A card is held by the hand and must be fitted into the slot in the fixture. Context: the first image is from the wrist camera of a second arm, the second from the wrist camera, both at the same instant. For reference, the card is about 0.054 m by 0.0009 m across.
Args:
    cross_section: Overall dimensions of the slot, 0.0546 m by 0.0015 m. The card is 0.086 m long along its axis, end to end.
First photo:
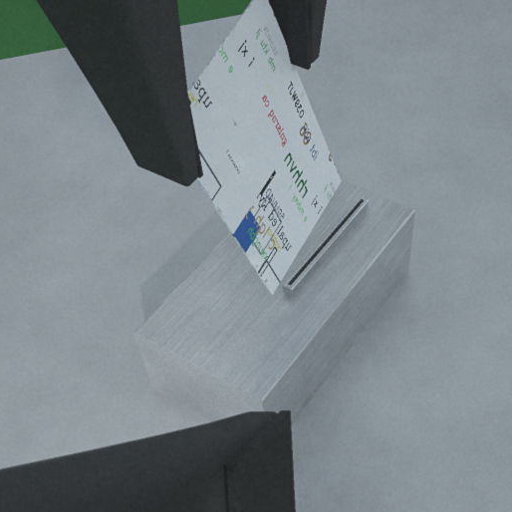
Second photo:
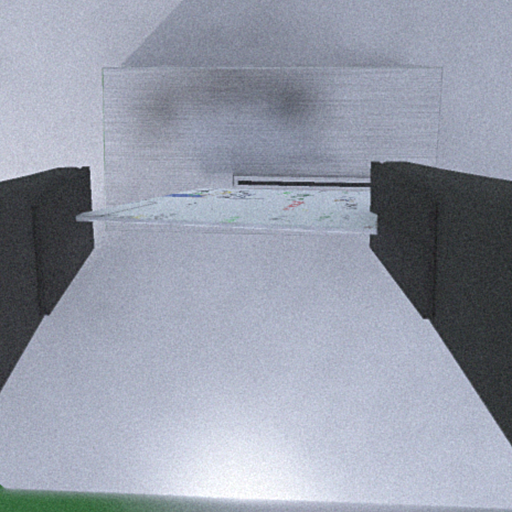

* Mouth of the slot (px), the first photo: [327, 240]
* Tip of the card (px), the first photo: [307, 236]
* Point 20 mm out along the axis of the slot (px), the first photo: [326, 202]
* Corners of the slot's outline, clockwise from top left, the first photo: [360, 200], [363, 201], [292, 284], [288, 282]
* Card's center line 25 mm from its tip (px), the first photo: [285, 194]
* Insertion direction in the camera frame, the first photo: [-0.02, 0.56, 0.83]
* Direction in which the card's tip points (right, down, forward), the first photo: [0.24, 0.43, 0.87]
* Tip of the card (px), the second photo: [284, 191]
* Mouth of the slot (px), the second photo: [321, 184]
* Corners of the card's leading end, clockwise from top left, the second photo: [205, 188], [372, 191], [372, 194], [205, 190]
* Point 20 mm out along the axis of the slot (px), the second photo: [332, 199]
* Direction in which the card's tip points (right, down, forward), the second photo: [0.34, 0.01, 0.94]
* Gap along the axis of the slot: 13 mm
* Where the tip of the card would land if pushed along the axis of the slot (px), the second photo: [280, 182]
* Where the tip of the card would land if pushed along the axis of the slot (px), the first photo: [308, 260]
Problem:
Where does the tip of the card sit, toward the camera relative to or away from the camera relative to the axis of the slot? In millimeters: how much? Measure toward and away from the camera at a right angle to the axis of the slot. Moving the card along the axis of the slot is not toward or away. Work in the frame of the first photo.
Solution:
11 mm toward
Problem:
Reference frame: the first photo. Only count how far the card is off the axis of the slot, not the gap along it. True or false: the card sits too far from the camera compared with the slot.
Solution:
False
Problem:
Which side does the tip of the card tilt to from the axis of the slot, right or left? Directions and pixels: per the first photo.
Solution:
Right
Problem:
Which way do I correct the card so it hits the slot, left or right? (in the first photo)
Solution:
right
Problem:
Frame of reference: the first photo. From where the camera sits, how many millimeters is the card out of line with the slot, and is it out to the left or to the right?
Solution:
8 mm, to the left
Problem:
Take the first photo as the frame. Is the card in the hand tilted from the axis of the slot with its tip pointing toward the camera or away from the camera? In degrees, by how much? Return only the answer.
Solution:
7 degrees away
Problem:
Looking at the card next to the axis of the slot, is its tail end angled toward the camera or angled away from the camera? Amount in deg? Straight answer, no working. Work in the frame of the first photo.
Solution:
7 degrees toward
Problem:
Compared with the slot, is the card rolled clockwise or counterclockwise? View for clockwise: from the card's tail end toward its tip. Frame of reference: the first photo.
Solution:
Counterclockwise
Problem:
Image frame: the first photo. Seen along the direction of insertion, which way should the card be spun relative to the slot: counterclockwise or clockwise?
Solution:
It should be spun clockwise.
